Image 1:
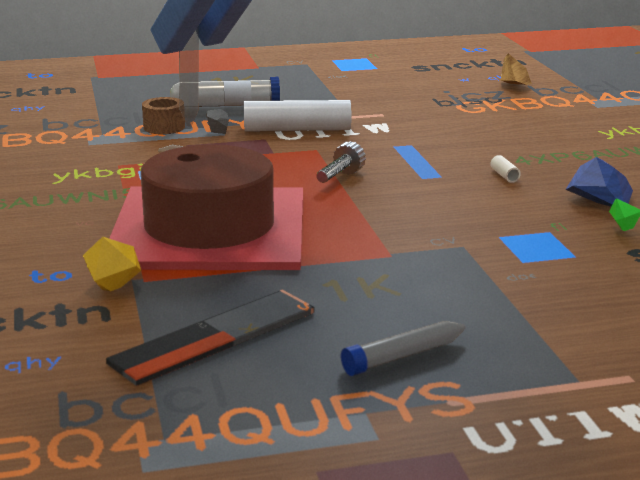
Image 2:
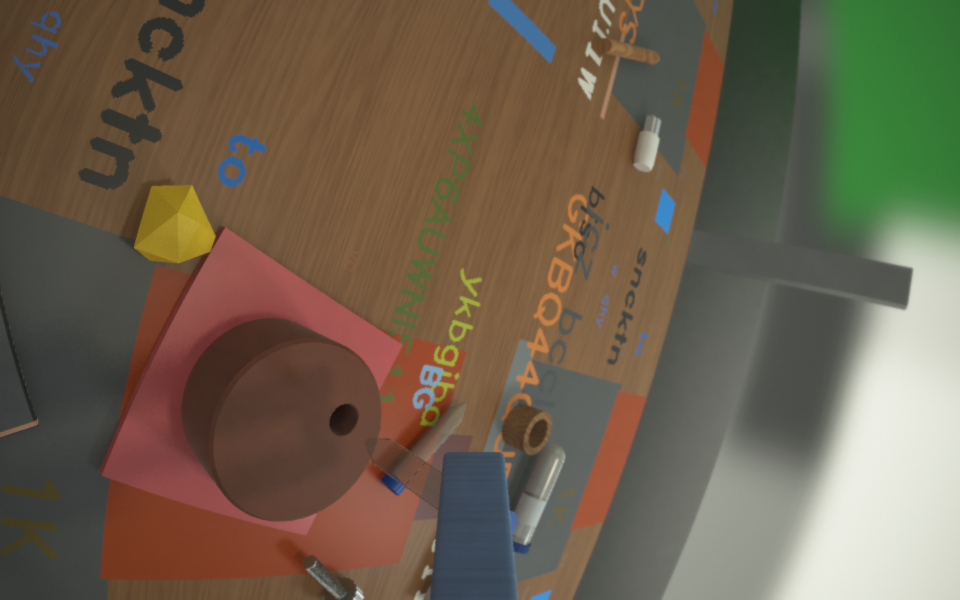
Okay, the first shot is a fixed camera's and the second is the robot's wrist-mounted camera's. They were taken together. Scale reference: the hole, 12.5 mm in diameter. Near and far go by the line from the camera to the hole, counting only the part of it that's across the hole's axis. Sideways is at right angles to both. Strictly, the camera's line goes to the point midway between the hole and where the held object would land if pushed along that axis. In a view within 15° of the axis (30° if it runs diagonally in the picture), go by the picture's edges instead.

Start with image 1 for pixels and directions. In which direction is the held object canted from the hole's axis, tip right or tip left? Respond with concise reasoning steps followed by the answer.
Tip at (189, 125)
30 mm back along its center line: (188, 71)
If it were straight, that would be at (186, 71)
The difference has a component of 2.0 px right
At about 1.9 px/mm, that's 2.0 / 1.9 = 1.1 mm
Its rear end leans asin(1.1 / 30) = 2° that way, so its tip points left
Final answer: left

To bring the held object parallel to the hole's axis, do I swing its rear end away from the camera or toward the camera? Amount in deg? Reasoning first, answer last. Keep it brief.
If it were straight, the held object would be seen about 71° from end-on
It's seen about 72° from end-on
Its rear end leans 72 - 71 = 1° away from the camera, so its tip points toward the camera
Final answer: toward, 1°

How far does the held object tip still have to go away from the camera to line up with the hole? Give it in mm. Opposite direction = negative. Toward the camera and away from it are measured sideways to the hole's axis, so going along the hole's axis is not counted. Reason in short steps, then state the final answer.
Image 1: tip at (189, 125), hole at (188, 157)
Image 2: tip at (368, 441), hole at (344, 420)
Let g be the gap along the axis, d the offset away from image 1's camera, and s the offset to the right in image 1
s ≈ 1.2 mm
In image 1 it looks 16.9 mm out along the axis: 0.94 g + 0.34 d = 16.9
In image 2 it looks 10.7 mm out along the axis: 0.64 g + 0.74 d + 0.19 s = 10.7
Solving: g = 18.7 mm, d = -2.0 mm
Final answer: 2.0

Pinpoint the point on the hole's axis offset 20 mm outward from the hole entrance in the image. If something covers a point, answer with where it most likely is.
(186, 122)

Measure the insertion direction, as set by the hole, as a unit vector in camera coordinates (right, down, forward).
[-0.01, 0.91, 0.42]

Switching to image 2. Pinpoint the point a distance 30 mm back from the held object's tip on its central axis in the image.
(425, 481)

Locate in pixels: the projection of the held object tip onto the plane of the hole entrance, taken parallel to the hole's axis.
(338, 421)

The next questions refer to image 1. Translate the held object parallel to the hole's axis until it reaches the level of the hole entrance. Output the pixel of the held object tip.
(190, 158)

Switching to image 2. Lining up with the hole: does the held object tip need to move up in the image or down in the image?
up

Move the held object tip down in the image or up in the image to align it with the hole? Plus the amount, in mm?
up, 1.7 mm
